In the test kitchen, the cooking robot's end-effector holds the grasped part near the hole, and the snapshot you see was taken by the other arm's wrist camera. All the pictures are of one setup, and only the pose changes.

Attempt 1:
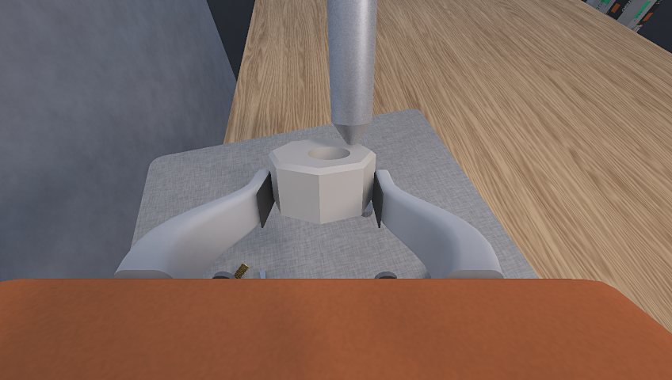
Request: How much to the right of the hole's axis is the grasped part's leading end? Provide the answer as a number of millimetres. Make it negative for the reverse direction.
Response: 10
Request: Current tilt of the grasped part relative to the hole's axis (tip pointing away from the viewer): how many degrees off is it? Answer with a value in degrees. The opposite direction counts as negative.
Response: 3
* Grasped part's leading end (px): (351, 143)
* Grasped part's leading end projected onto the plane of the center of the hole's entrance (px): (351, 148)
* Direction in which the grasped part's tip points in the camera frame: [0.03, 0.88, 0.48]

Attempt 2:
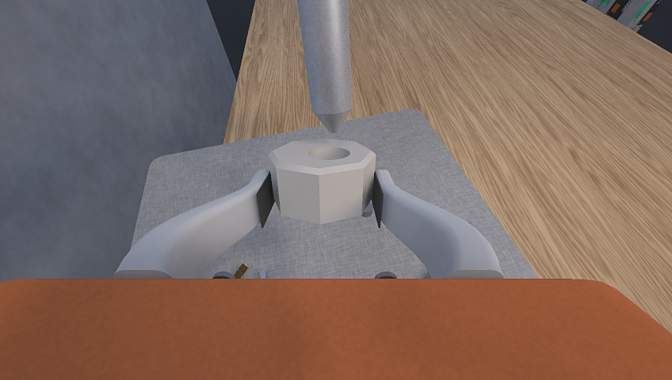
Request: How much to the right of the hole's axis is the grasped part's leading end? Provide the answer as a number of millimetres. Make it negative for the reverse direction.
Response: 3
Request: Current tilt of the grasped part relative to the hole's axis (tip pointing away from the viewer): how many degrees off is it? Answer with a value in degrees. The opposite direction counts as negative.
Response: 8
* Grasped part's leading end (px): (334, 131)
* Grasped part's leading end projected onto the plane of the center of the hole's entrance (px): (334, 146)
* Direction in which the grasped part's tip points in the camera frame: [0.08, 0.83, 0.55]

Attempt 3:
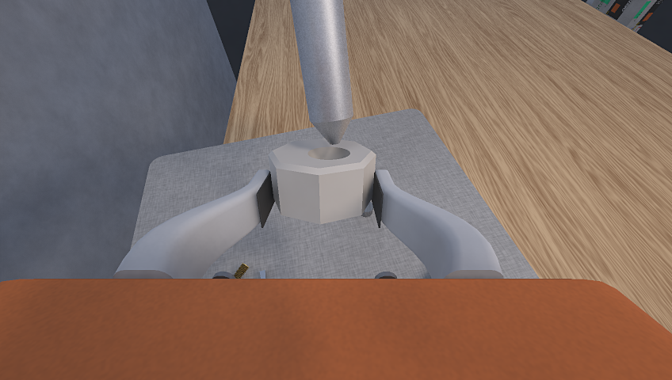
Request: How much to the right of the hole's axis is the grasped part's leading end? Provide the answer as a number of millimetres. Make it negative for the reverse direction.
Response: 3
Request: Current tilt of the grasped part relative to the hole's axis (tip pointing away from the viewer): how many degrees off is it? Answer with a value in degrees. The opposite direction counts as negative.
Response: 0
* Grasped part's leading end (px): (334, 143)
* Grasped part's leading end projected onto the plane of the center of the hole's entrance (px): (334, 153)
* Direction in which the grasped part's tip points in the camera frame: [0.12, 0.90, 0.43]

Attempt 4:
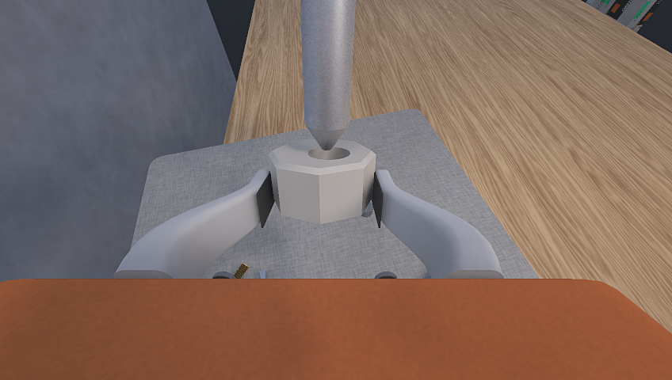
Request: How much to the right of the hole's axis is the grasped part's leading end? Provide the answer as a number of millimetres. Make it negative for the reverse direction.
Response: -1
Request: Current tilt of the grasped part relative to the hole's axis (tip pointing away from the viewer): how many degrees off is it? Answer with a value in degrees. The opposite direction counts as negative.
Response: 5
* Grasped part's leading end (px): (326, 148)
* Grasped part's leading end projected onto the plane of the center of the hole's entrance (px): (326, 154)
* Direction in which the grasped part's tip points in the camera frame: [-0.03, 0.86, 0.51]

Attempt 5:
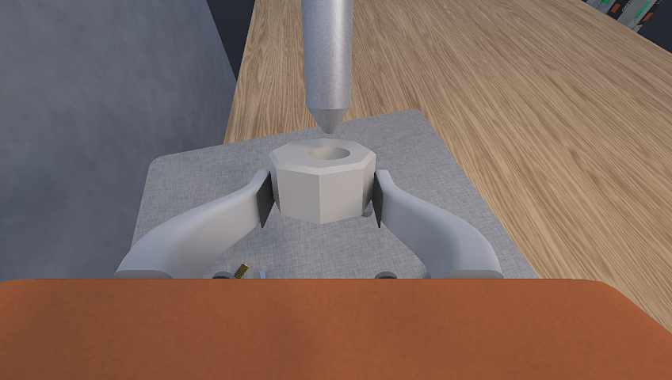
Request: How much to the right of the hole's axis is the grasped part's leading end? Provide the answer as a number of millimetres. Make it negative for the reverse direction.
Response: 0
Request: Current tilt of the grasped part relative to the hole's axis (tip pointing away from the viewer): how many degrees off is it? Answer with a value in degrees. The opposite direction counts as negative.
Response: 0
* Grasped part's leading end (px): (328, 132)
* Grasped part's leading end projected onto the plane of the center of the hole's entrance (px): (329, 152)
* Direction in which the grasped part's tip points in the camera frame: [0.00, 0.90, 0.43]

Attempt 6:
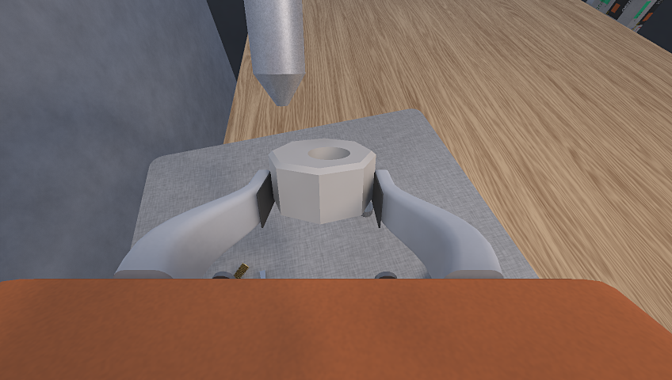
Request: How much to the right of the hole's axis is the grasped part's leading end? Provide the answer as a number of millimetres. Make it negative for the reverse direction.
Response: -18
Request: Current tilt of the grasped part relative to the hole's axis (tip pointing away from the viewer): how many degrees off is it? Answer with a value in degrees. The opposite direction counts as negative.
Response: 0
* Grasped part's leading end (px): (282, 105)
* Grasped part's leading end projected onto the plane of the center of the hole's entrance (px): (287, 159)
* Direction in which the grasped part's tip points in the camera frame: [0.00, 0.90, 0.43]

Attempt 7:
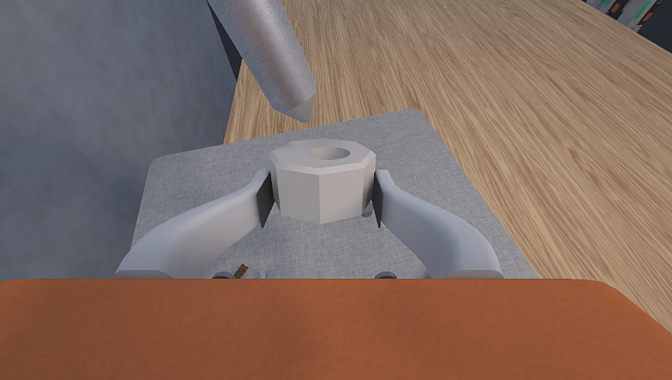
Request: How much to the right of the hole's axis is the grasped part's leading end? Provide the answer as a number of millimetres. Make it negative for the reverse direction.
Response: -9
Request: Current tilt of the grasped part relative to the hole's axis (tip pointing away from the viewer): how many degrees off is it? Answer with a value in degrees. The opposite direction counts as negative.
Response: 23
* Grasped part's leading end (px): (306, 119)
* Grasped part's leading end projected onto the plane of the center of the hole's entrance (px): (308, 157)
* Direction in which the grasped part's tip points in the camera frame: [0.33, 0.61, 0.72]

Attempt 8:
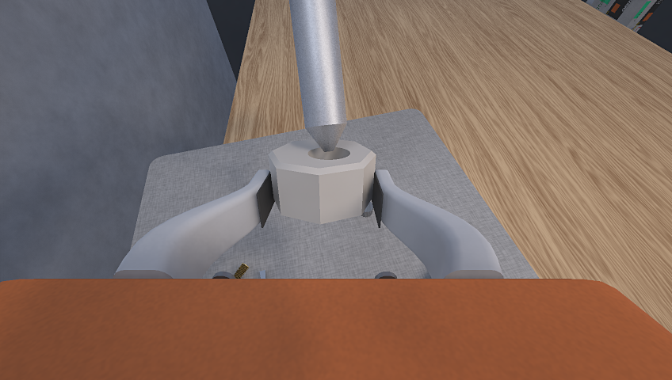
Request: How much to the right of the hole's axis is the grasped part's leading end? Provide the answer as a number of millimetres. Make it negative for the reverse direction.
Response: 0
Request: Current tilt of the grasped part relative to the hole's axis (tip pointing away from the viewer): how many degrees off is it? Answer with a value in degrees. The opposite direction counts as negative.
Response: -14
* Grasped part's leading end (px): (328, 151)
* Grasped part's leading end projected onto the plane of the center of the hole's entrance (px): (328, 152)
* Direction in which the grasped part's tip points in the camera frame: [0.10, 0.97, 0.21]
